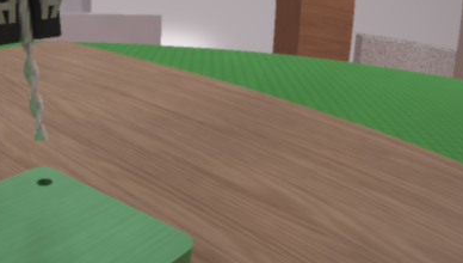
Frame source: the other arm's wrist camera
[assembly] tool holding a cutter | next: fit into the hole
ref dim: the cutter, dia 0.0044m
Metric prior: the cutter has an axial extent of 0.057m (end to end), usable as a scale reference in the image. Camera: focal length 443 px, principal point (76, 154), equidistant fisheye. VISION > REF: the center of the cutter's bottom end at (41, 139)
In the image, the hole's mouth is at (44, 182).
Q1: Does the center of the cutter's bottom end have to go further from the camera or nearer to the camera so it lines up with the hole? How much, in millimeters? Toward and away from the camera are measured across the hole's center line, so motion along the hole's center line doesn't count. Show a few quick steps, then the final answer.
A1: Leading end at (41, 139), hole at (44, 182)
Gap along the axis ≈ 14.8 mm
Pushed straight in, it lands at (44, 181)
Its miss has a component of 0.4 px further from the camera
Scale that way ≈ 1.41 px/mm
Offset = 0.4 / 1.41 = 0.3 mm
Answer: 0.3 mm nearer
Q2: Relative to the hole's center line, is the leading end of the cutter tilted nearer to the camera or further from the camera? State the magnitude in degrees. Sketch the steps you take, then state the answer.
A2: If it were straight, the cutter would be seen about 68° from end-on
It's seen about 65° from end-on
Its tail end leans 68 - 65 = 3° nearer to the camera, so its leading end points further from the camera
Answer: 3° further
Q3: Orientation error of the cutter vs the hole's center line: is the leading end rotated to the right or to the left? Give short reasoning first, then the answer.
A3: Leading end at (41, 139)
30 mm back along its center line: (27, 46)
If it were straight, that would be at (35, 44)
The difference has a component of 8.7 px to the left
At about 3.45 px/mm, that's 8.7 / 3.45 = 2.5 mm
Its tail end leans asin(2.5 / 30) = 5° that way, so its leading end points to the right
Answer: Right
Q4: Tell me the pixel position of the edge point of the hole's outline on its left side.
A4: (36, 182)
